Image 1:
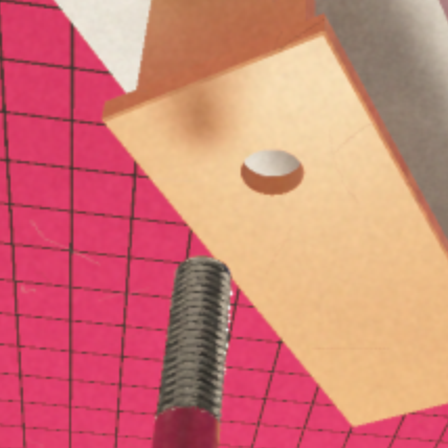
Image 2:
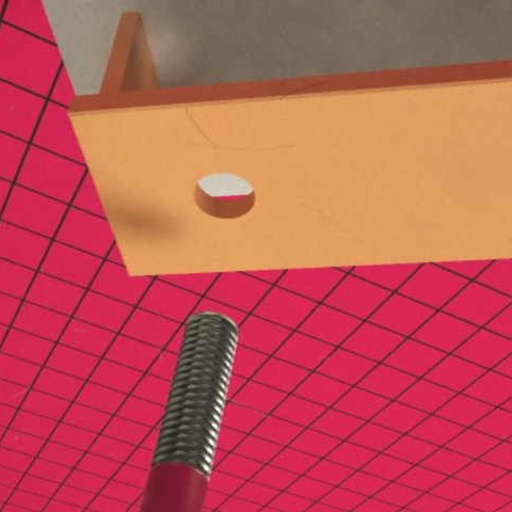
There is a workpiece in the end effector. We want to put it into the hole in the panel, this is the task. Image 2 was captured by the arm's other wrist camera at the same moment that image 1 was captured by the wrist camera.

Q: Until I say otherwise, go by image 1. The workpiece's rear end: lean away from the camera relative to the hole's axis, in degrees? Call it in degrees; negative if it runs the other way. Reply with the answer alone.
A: -4

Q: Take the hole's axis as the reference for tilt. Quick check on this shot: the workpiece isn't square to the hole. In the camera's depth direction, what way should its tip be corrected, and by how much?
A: Toward the camera, 4°

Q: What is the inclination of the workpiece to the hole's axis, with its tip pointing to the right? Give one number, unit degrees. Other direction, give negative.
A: +1

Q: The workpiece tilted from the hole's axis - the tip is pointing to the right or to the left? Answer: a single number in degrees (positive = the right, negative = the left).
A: +1

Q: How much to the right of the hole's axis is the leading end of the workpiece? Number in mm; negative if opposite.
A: -9

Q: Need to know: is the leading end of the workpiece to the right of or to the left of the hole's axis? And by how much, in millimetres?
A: left, 9 mm

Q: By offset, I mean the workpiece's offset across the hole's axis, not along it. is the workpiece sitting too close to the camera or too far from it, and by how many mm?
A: too far from the camera, 3 mm

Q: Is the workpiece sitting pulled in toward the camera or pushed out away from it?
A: Pushed out away from the camera, 3 mm.
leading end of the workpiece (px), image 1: x=203, y=274
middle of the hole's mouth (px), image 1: x=272, y=172
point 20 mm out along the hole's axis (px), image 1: x=270, y=277
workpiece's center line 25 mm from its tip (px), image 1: x=187, y=425
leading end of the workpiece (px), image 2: x=213, y=327
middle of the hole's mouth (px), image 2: x=224, y=196
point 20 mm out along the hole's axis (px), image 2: x=210, y=299
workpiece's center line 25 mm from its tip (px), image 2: x=178, y=477
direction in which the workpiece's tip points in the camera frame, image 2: [0.15, -0.77, 0.62]
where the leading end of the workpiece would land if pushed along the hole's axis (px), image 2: x=223, y=240
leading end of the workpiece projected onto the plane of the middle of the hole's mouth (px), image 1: x=211, y=185

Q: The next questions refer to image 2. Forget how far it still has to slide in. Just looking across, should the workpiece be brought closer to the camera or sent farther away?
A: closer
